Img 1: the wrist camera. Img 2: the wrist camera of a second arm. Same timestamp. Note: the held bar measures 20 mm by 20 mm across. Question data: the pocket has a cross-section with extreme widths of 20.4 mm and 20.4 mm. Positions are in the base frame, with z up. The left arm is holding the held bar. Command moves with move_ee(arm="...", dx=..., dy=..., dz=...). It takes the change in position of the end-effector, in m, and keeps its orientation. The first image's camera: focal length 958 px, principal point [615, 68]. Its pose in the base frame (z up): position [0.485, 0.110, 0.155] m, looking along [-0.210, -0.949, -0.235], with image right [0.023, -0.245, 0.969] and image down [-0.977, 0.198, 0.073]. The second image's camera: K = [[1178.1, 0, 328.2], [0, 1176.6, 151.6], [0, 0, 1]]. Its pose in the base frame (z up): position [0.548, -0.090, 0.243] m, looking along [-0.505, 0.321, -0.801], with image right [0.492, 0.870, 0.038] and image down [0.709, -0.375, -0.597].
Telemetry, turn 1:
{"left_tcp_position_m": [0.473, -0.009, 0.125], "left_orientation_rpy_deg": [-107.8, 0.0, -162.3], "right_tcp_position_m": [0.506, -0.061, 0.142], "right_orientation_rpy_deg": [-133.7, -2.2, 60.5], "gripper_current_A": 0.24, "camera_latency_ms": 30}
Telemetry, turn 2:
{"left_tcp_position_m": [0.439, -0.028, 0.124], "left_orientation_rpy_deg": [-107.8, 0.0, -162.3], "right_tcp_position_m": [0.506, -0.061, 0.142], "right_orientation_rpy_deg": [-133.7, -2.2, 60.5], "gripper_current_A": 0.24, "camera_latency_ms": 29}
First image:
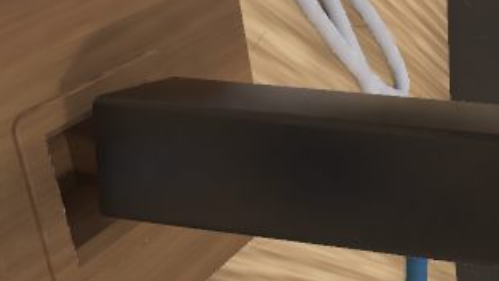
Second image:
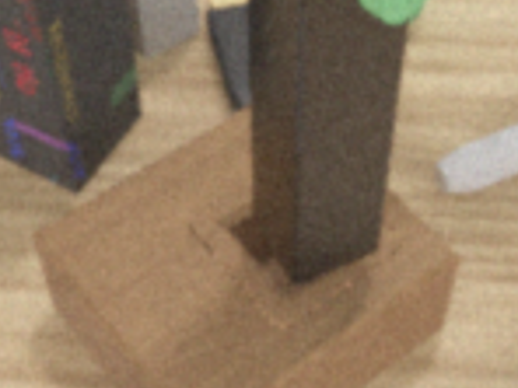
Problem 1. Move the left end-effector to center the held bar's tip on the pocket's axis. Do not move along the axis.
move_ee(arm="left", dx=-0.006, dy=-0.002, dz=0.000)
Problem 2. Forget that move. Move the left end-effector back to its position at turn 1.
move_ee(arm="left", dx=0.034, dy=0.019, dz=0.001)
